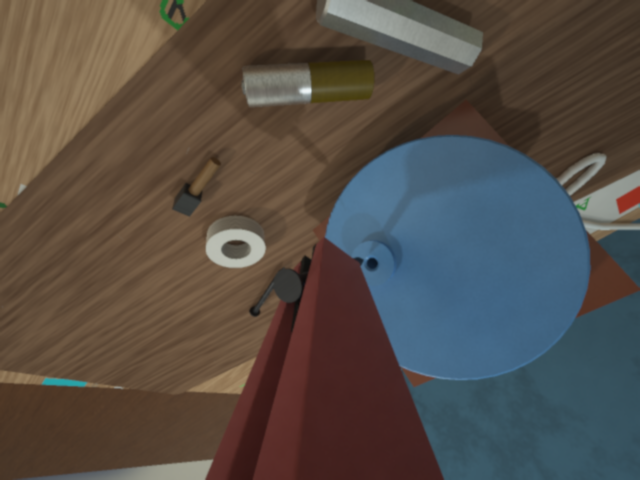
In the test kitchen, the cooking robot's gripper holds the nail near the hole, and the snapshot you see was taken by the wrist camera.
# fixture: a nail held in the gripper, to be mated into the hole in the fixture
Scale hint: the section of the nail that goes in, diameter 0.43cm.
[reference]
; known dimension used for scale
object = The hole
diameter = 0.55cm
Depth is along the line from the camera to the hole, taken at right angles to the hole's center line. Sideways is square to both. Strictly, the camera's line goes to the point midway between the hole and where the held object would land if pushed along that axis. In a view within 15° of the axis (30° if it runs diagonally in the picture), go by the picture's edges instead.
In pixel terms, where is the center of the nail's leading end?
[363, 259]

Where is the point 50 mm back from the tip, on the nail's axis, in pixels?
[306, 279]

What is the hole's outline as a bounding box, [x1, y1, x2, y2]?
[365, 257, 377, 269]

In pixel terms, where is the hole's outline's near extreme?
[376, 261]

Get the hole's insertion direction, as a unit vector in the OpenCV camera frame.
[0.48, -0.06, 0.88]

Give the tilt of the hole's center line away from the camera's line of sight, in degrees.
20°

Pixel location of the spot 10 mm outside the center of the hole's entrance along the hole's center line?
[364, 266]

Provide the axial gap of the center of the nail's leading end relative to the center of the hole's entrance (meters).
0.0033 m

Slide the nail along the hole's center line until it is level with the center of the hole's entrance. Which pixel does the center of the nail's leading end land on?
[365, 259]

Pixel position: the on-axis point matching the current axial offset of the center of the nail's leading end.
[369, 264]

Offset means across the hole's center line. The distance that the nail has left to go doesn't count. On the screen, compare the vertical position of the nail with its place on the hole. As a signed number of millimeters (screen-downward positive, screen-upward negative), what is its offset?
-2.8 mm

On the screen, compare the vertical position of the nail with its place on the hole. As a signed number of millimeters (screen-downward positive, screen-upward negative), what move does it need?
+2.8 mm

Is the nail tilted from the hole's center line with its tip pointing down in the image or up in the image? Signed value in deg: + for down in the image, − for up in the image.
0

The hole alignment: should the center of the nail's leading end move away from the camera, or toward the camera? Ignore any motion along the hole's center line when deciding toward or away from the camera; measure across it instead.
Toward
